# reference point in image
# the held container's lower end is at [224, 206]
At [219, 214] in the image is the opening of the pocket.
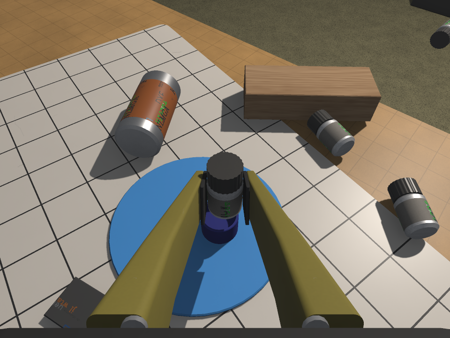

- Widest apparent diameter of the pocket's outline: 34 px
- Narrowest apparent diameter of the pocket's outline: 29 px
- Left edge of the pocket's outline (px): [202, 214]
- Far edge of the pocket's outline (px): [219, 200]
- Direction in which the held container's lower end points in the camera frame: [0.00, 0.65, 0.76]
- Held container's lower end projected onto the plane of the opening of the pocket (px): [224, 216]

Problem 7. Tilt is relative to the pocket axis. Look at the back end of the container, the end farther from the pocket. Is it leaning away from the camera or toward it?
Away

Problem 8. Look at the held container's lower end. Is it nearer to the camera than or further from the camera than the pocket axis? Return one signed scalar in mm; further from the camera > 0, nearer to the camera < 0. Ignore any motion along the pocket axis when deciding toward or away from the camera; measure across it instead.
-1.8

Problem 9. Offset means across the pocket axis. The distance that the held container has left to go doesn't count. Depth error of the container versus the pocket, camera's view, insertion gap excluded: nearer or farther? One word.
nearer
